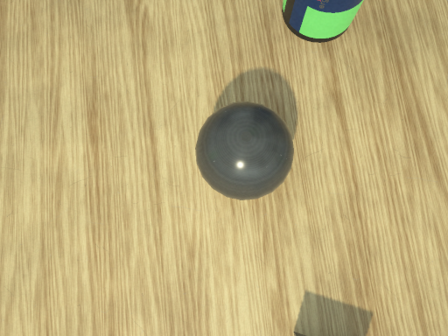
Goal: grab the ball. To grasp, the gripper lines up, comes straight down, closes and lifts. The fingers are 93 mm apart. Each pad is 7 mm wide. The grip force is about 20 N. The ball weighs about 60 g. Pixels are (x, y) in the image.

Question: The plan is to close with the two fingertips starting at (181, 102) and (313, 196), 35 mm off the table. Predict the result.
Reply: It's held firmly, and lifts cleanly.
